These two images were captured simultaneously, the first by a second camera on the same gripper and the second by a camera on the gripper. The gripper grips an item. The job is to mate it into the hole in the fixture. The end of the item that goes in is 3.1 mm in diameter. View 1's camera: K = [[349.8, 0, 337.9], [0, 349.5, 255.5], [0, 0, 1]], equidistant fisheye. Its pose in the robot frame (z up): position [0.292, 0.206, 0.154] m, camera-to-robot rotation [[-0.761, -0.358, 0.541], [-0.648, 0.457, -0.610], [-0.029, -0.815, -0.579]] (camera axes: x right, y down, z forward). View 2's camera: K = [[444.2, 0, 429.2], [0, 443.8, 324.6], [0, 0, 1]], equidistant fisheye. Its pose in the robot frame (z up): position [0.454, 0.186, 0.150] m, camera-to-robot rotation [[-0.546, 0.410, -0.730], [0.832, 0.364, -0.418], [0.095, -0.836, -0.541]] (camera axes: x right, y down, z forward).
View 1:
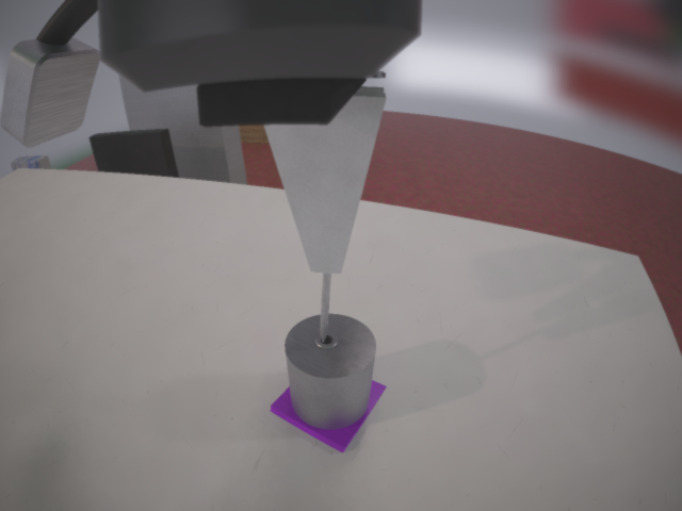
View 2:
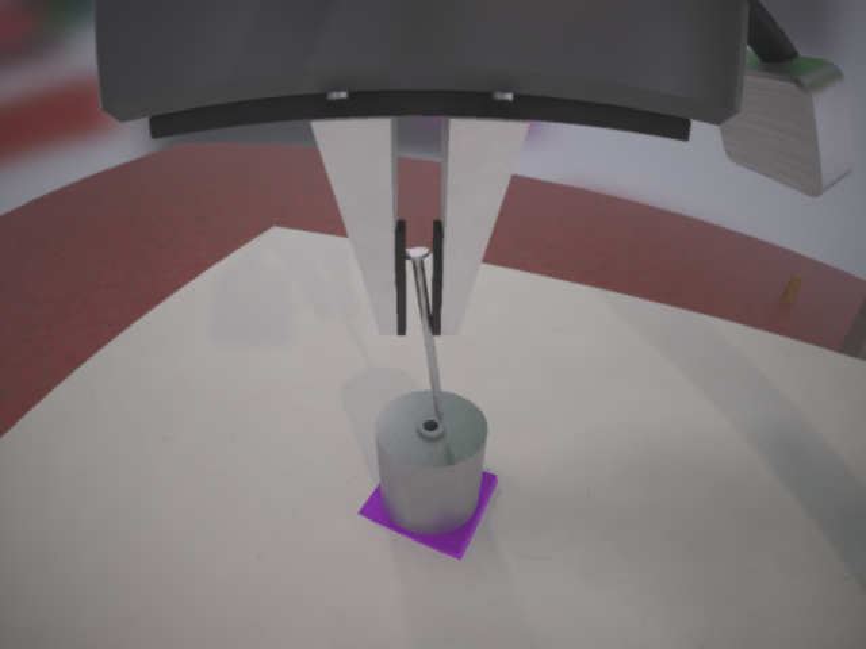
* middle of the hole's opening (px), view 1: (326, 339)
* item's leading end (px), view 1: (322, 342)
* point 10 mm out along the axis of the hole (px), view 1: (326, 322)
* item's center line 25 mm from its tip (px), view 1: (326, 289)
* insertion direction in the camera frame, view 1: [-0.02, 0.86, 0.52]
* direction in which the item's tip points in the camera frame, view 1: [-0.07, 0.91, 0.40]
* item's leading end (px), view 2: (441, 424)
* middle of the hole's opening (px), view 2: (430, 425)
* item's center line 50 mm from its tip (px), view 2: (421, 285)
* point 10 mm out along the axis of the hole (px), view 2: (431, 403)
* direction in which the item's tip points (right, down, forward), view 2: [0.12, 0.87, 0.48]
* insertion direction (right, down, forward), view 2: [-0.01, 0.86, 0.51]
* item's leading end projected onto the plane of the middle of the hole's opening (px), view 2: (441, 427)
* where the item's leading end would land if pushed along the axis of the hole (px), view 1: (322, 345)
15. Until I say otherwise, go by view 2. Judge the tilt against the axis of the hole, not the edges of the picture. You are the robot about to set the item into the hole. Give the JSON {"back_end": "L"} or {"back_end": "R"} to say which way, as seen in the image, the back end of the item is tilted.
{"back_end": "L"}
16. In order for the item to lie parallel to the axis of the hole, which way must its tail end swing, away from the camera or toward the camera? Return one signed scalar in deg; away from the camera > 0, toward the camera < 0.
-2
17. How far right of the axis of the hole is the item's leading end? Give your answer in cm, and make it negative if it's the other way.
0.35
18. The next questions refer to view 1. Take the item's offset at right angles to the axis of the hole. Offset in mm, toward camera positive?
3.3 mm
